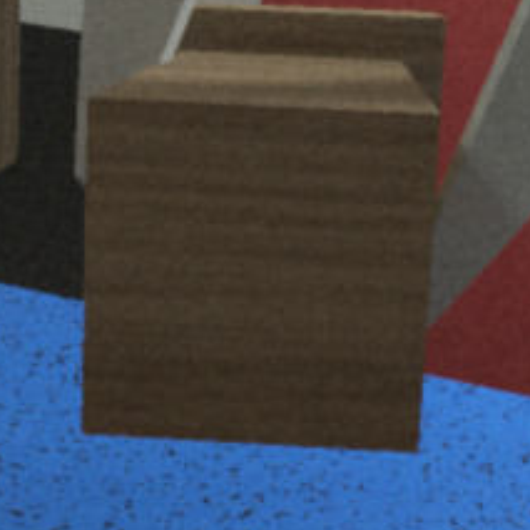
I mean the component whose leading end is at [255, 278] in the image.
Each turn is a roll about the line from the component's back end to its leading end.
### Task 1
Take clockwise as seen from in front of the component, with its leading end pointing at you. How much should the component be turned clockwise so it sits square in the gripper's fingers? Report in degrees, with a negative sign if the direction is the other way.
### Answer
20

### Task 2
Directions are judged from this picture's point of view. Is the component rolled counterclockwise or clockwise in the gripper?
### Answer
counterclockwise

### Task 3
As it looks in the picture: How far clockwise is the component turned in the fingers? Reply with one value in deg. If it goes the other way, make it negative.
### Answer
-20

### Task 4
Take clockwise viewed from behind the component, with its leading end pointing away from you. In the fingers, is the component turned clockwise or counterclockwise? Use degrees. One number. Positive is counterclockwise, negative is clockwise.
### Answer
-20
